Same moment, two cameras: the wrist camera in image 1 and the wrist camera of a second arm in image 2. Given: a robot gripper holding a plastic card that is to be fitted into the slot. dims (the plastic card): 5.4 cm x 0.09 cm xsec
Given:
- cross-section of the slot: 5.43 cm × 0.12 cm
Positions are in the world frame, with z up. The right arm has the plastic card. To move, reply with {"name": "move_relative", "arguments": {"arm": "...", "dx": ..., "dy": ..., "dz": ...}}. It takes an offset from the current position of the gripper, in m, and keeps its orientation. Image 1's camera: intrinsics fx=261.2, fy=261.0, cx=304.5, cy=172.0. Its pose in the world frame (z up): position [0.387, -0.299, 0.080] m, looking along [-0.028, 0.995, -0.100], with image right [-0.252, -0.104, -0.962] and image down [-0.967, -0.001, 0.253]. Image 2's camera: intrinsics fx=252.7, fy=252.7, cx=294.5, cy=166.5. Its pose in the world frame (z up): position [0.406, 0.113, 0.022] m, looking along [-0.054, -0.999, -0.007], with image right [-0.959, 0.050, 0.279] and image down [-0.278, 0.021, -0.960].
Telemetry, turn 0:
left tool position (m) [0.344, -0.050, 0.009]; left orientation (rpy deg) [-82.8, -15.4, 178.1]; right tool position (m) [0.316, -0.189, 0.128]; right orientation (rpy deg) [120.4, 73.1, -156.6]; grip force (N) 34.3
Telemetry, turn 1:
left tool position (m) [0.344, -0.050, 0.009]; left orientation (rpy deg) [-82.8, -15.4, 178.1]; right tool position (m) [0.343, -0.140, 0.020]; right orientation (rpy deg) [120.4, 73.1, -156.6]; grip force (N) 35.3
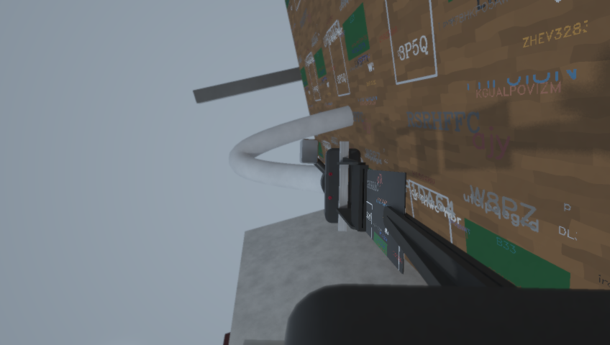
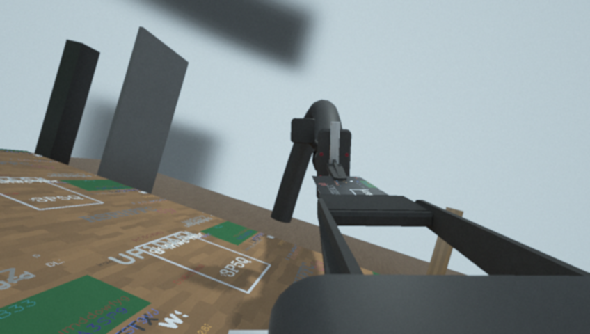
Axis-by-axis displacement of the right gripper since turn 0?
[0.027, 0.049, -0.108]

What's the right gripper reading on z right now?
0.020

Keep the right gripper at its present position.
{"name": "move_relative", "arguments": {"arm": "right", "dx": 0.000, "dy": 0.000, "dz": 0.000}}
